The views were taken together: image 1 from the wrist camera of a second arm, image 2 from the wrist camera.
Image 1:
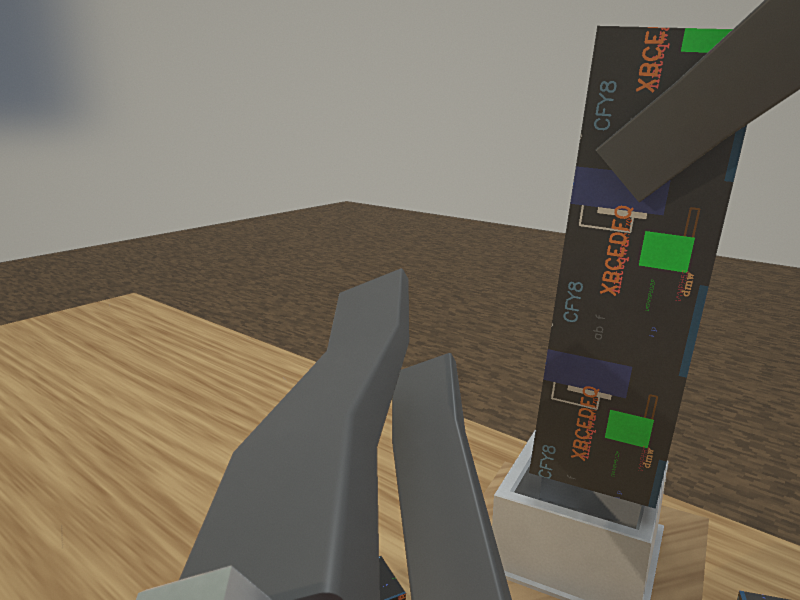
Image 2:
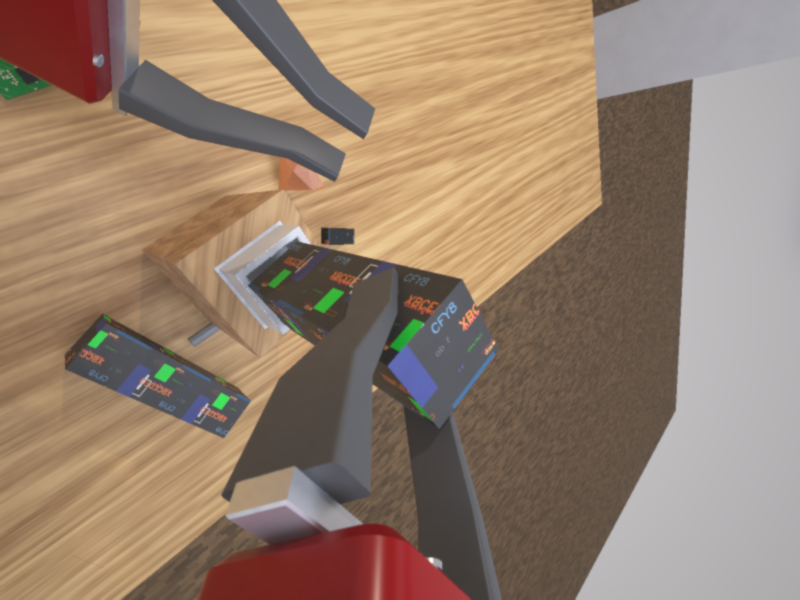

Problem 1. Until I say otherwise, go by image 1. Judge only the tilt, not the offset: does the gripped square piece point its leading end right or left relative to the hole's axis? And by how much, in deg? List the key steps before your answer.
Leading end at [596, 458]
50 mm back along its center line: [623, 321]
If it were straight, that would be at [613, 319]
The difference has a component of 10.1 px right
At about 3.41 px/mm, that's 10.1 / 3.41 = 3.0 mm
Its back end leans asin(3.0 / 50) = 3° that way, so its leading end points left
=> Left, 3°

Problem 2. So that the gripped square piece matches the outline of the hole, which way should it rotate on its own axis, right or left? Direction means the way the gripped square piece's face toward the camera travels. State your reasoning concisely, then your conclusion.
Across its leading end, its midline runs from [540, 443] to [657, 474]
Matched to the hole, that would run from [541, 441] to [656, 477]
So it's rolled about 5° right
=> Left

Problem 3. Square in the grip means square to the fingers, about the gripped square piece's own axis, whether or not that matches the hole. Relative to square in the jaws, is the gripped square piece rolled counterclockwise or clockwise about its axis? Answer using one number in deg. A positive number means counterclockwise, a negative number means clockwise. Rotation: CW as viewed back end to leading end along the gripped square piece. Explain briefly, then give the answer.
Across its leading end, its midline runs from [540, 443] to [657, 474]
Square in the fingers, that would run from [540, 442] to [657, 476]
So it's rolled about 3° counterclockwise
=> +3

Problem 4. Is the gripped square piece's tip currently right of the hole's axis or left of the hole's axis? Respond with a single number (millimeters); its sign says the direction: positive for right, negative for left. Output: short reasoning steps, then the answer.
Leading end at [596, 458], hole at [585, 476]
Gap along the axis ≈ 7.9 mm
Pushed straight in, it lands at [594, 478]
Its miss has a component of 9.3 px right
Scale that way ≈ 3.09 px/mm
Offset = 9.3 / 3.09 = 3.0 mm
=> +3.0

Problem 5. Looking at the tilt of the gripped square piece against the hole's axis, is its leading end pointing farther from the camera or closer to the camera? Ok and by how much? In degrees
0°
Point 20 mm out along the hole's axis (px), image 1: [591, 425]
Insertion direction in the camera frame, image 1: [0.00, 0.95, 0.32]
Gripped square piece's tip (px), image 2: [293, 286]
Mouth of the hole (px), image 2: [291, 281]
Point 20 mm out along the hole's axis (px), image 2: [306, 285]
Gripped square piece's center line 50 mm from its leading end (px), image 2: [334, 304]
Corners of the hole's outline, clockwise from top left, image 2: [247, 276], [297, 237], [329, 285], [285, 323]
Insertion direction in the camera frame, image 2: [-0.65, -0.17, 0.74]
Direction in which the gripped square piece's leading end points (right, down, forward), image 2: [-0.62, -0.21, 0.76]
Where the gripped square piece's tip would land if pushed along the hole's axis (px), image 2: [287, 284]
